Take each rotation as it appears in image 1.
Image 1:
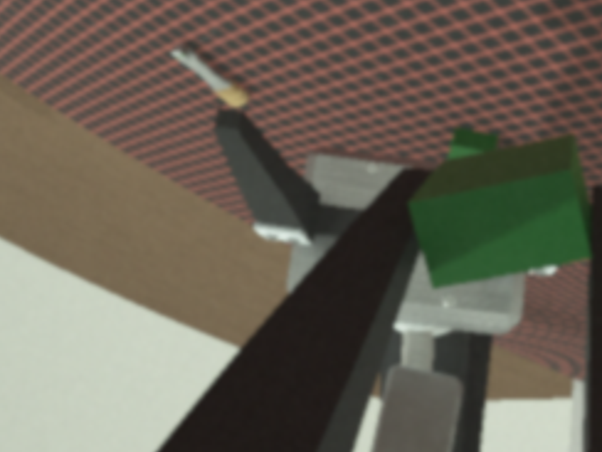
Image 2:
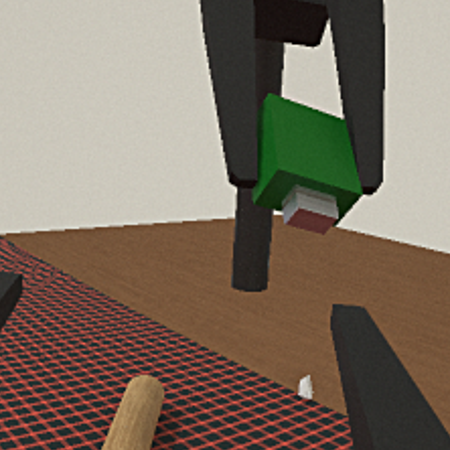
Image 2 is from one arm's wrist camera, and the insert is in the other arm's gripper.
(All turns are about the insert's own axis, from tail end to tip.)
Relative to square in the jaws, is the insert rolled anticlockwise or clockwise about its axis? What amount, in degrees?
18° anticlockwise

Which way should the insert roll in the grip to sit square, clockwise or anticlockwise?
Clockwise
